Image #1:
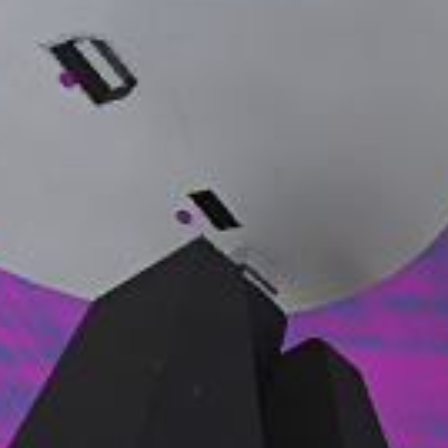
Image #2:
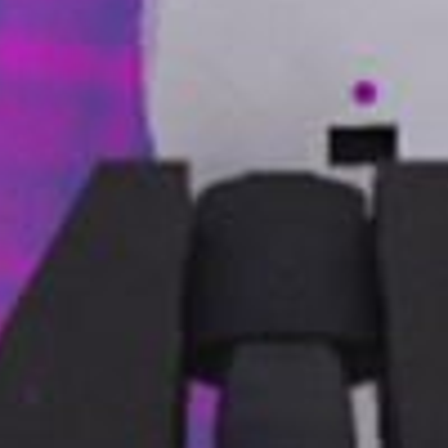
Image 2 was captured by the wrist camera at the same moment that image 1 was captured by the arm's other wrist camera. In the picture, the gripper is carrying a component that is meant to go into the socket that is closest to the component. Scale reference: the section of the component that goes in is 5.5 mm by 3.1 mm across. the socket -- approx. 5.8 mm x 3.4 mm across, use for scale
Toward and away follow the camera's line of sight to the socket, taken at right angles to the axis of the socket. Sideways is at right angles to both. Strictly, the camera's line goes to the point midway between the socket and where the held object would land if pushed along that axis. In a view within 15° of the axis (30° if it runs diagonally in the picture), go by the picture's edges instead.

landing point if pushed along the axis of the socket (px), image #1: (259, 250)
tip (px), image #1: (258, 253)
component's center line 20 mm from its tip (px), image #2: (283, 308)
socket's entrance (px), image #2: (362, 145)
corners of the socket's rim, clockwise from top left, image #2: (328, 127), (398, 124), (396, 163), (327, 167)
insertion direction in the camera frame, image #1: [0.39, -0.58, 0.71]
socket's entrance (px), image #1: (214, 210)
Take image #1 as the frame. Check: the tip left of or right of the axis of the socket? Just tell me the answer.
right
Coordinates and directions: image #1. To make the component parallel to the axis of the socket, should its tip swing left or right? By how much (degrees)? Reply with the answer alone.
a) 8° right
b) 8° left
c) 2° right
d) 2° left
a
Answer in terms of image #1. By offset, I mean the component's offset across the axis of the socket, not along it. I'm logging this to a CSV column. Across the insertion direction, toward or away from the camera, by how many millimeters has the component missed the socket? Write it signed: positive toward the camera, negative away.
-2.8
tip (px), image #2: (280, 170)
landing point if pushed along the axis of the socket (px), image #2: (280, 167)
